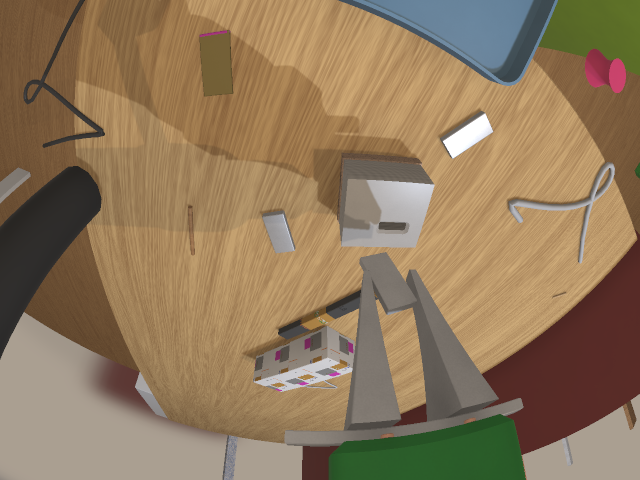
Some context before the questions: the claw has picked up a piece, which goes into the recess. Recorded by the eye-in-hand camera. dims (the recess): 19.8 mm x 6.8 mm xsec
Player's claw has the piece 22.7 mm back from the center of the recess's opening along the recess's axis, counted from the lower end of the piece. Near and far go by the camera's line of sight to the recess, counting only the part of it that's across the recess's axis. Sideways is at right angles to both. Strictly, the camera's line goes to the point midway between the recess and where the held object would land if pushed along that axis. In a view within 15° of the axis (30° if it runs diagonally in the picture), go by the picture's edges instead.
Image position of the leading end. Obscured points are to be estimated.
(372, 257)

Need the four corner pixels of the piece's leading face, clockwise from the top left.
(360, 257), (385, 252), (384, 257), (359, 263)

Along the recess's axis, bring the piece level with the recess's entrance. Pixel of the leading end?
(368, 234)

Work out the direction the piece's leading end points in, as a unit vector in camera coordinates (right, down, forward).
[-0.27, -0.62, 0.73]

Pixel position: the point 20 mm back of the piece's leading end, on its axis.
(386, 280)

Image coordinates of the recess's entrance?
(392, 227)

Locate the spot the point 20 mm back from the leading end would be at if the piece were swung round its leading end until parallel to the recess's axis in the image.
(377, 281)

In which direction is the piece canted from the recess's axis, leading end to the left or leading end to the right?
left

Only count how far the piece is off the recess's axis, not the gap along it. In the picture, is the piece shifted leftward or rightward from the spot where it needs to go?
It's shifted leftward.

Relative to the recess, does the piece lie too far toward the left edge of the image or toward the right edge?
It lies too far toward the left edge.
